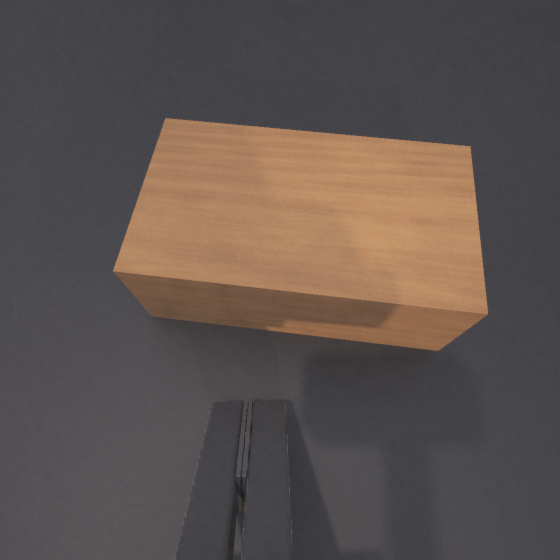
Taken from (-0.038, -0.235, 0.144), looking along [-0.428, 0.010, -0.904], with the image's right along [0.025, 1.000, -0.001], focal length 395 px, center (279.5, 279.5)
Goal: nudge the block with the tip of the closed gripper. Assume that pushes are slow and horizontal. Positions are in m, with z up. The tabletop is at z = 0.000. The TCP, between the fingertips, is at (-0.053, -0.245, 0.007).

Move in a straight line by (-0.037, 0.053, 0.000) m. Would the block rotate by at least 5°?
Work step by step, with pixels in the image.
The push goes from (249, 415) to (391, 308).
In the image, it goes mostly right.
The center of mass is at (303, 235). Projected to the push's height, it's at (301, 252).
The push's line passes below the center of mass.
Pushing right, below the center of mass, turns it counterclockwise.
Answer: Yes
